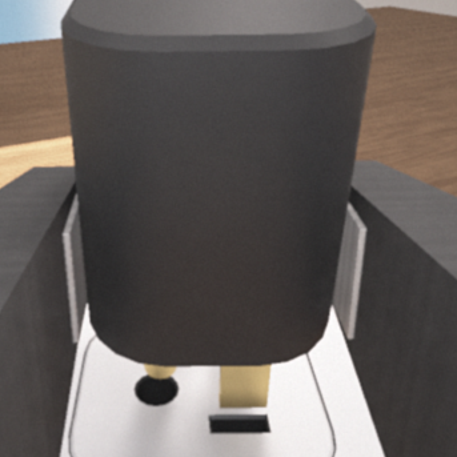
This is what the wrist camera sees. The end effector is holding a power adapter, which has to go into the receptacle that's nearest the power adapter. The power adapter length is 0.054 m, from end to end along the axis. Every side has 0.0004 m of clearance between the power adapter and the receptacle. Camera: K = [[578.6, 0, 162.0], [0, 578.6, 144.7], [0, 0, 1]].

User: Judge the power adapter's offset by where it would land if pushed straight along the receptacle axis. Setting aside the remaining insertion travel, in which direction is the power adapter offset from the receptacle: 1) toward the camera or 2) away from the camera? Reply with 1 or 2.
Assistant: 2
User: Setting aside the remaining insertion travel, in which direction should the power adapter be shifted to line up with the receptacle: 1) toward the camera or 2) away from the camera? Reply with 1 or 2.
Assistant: 1
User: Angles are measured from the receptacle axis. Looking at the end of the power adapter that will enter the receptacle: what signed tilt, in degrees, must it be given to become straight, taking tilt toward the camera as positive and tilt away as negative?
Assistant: 7°
